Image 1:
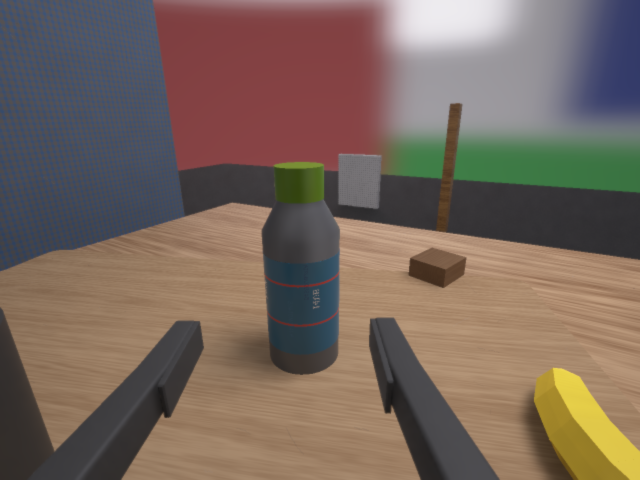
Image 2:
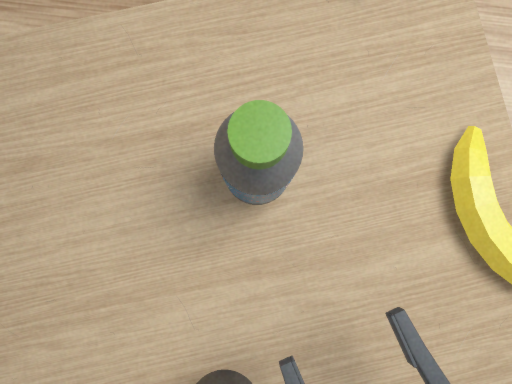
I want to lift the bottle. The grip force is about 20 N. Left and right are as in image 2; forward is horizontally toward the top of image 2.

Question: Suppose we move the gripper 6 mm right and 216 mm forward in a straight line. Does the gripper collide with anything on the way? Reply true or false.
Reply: true
